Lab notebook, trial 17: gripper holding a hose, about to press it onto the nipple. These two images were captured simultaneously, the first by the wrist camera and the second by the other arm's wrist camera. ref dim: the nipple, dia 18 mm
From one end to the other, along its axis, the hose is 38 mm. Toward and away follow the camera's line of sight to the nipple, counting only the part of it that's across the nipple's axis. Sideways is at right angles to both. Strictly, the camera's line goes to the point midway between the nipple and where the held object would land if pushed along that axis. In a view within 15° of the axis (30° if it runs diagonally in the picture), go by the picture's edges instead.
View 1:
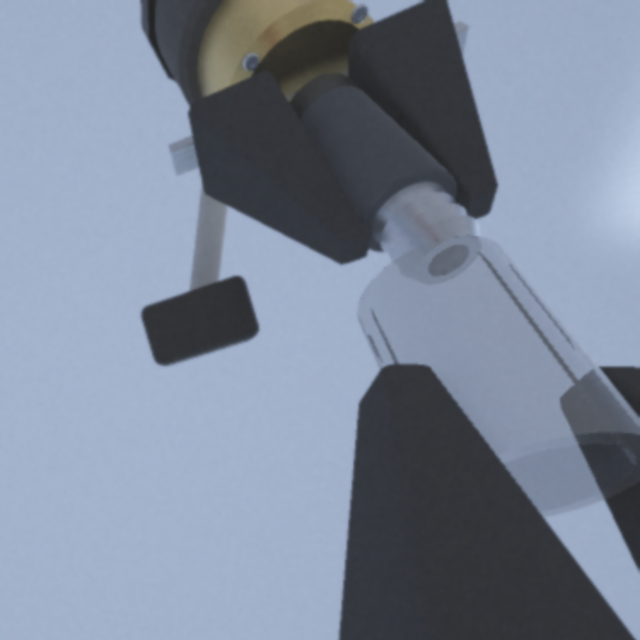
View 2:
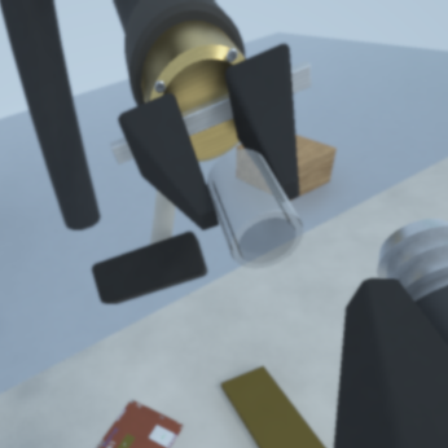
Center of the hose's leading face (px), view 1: (429, 293)
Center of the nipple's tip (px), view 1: (448, 260)
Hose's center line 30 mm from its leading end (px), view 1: (512, 434)
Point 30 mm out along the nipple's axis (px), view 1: (527, 351)
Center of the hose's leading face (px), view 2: (266, 242)
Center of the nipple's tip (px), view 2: (414, 244)
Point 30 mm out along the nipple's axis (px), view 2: (369, 167)
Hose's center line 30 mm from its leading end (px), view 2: (242, 189)
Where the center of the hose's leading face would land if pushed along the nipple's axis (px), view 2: (284, 313)
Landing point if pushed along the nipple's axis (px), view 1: (359, 205)
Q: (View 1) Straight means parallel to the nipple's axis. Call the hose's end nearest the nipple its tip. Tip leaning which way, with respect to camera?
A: Away from the camera.
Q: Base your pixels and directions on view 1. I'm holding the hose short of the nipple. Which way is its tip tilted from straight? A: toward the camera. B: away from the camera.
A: B
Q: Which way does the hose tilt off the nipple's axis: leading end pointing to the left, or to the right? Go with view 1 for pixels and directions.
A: Right
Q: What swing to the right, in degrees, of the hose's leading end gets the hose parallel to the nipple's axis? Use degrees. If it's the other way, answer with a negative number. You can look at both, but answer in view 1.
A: -5
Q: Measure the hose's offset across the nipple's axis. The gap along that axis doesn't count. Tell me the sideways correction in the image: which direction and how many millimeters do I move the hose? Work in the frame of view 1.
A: Right, 5.9 mm
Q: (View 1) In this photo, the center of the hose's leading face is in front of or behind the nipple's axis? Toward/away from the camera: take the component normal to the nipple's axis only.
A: In front
